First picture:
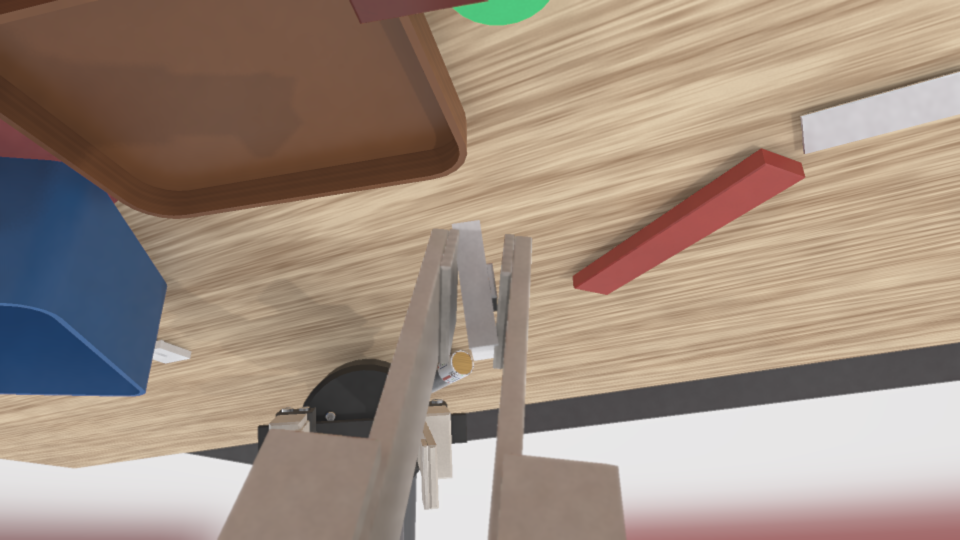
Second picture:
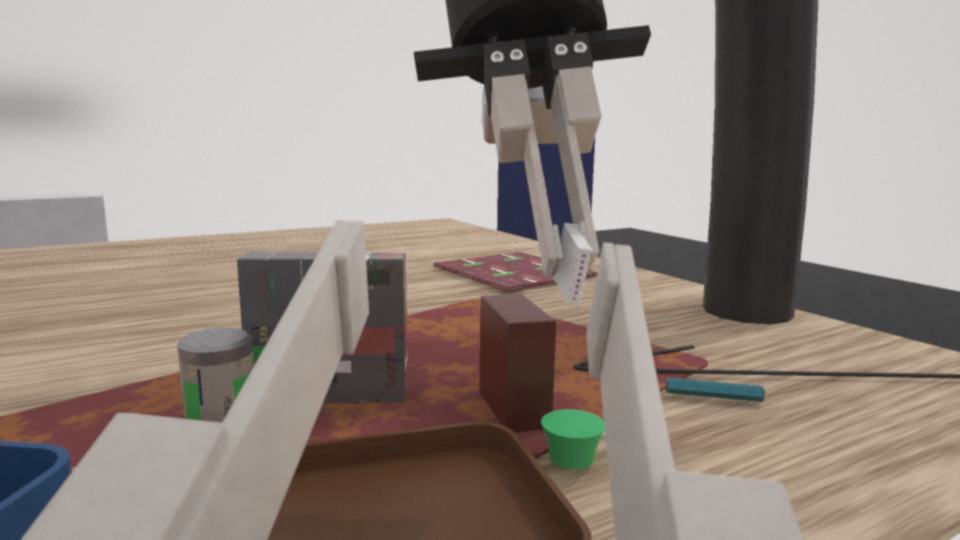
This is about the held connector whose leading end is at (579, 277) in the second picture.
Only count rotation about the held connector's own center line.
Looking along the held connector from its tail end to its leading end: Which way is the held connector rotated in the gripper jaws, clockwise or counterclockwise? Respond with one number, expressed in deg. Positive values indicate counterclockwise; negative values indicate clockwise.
14
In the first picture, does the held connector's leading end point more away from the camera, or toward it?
away
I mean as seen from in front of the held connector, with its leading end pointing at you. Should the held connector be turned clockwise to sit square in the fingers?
no
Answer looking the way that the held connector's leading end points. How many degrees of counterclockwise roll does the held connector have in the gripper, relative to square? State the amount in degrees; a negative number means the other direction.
14
